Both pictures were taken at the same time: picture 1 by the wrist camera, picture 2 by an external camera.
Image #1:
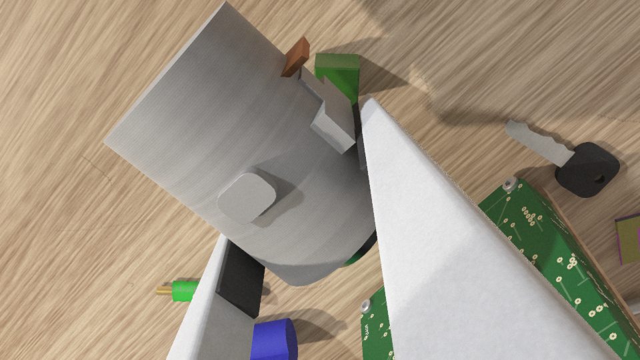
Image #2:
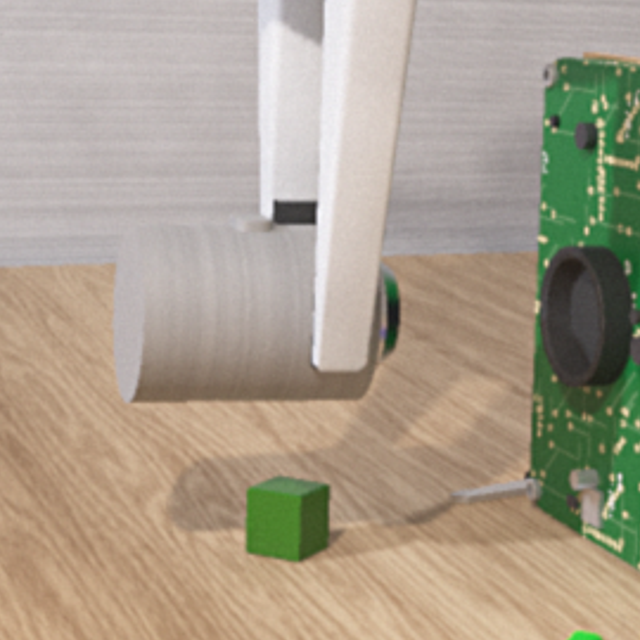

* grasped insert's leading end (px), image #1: (357,233)
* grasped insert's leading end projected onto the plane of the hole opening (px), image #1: (477,321)
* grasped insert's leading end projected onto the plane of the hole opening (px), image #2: (558,304)

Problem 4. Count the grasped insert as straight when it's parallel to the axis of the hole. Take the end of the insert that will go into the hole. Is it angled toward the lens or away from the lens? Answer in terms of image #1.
Away from the lens
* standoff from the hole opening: 4.96 cm
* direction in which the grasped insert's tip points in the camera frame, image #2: [0.92, 0.03, 0.38]
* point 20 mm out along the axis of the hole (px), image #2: (501,320)
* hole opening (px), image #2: (569,316)
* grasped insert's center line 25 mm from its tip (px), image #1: (292,178)
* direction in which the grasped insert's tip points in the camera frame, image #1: [0.71, 0.61, 0.35]

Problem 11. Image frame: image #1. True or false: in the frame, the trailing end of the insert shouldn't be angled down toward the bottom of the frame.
False

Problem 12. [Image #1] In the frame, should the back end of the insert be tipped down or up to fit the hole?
down
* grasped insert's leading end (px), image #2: (387,312)
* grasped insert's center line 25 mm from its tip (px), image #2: (293,312)
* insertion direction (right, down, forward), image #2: [0.89, 0.00, 0.45]
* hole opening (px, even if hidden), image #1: (458,329)
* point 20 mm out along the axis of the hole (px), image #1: (413,297)

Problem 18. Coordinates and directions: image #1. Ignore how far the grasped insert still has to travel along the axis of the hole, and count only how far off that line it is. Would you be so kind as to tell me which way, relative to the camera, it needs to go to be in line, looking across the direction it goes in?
Away from the camera

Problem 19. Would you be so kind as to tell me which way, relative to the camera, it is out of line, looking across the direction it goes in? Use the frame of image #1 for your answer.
Toward the camera
